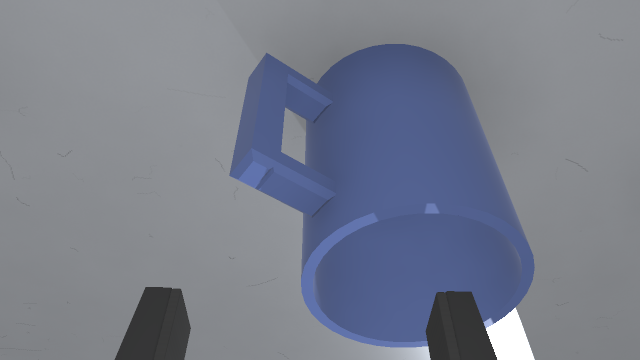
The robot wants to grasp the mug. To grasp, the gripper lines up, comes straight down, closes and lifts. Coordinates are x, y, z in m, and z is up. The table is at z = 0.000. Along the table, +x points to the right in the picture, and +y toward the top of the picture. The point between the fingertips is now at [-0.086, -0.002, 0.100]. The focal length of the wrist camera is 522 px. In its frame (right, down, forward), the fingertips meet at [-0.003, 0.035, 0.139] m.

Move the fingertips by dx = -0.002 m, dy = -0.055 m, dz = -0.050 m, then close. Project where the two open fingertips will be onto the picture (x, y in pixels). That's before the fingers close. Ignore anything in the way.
[227, 283] and [387, 286]

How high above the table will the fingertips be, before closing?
0.051 m

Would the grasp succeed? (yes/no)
no

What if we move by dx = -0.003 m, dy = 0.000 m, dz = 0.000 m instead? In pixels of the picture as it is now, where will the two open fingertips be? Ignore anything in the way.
[174, 308] and [418, 311]

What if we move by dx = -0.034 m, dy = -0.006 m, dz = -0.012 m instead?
[83, 286] and [306, 289]

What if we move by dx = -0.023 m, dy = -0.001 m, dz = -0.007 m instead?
[109, 290] and [344, 293]

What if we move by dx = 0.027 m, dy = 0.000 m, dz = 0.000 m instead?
[288, 308] and [531, 311]

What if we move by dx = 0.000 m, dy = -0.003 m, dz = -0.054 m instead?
[217, 181] and [404, 184]

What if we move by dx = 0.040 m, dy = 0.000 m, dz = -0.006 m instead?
[337, 291] and [572, 294]

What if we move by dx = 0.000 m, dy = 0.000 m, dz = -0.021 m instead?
[200, 248] and [419, 251]
